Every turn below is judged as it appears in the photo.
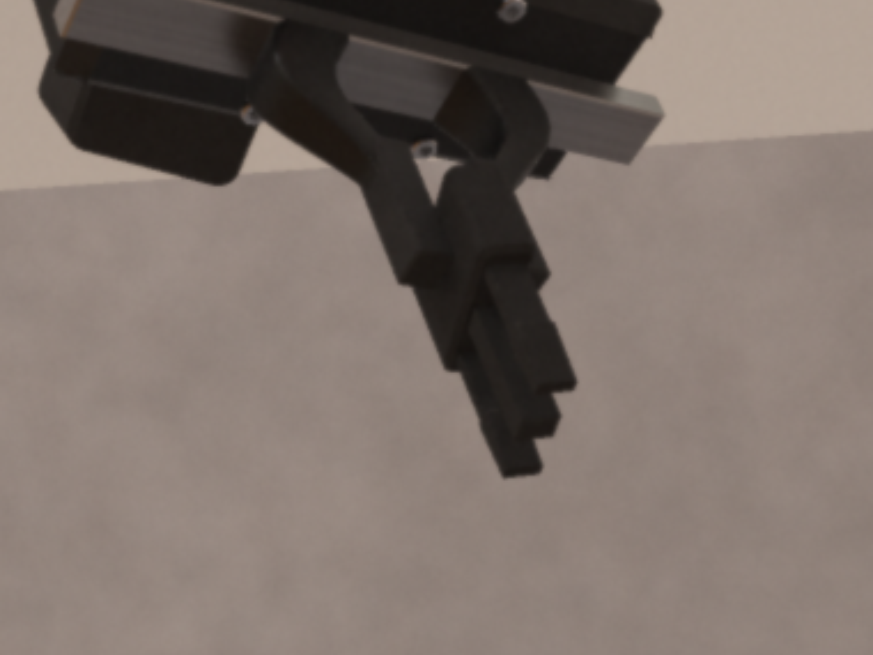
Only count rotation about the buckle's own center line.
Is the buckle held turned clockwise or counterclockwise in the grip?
counterclockwise
